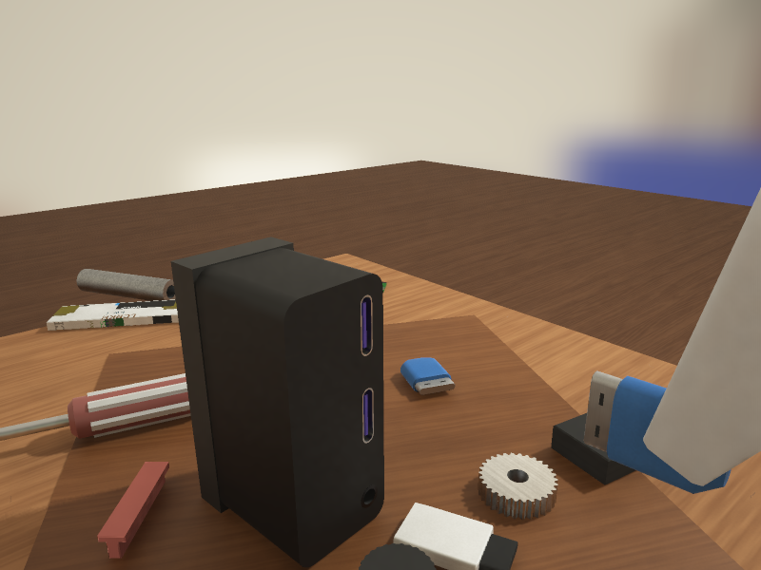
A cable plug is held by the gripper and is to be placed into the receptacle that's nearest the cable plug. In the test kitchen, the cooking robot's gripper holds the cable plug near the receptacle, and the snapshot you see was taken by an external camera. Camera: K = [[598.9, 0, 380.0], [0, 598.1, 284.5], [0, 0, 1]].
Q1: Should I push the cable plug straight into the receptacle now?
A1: Yes. It's lined up and straight, so slide it straight in.
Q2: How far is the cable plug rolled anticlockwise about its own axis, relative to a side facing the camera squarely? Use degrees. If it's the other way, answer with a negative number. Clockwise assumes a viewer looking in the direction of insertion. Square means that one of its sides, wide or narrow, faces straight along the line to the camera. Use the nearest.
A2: 31
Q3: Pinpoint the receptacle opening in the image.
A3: (366,326)
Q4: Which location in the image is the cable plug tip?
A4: (590,407)
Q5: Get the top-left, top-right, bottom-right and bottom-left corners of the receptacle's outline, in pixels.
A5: (361,299), (370,295), (371,351), (362,355)
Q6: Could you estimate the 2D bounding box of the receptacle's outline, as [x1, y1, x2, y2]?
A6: [361, 295, 371, 355]
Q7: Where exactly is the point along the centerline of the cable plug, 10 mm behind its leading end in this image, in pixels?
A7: (625,420)
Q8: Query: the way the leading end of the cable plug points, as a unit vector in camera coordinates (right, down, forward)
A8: [-0.73, -0.22, 0.64]
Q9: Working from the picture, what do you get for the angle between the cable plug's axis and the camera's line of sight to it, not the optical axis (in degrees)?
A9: 72 degrees
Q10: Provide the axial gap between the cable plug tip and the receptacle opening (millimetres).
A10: 89 mm
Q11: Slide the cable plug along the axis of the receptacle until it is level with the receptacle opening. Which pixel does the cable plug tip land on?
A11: (366,325)
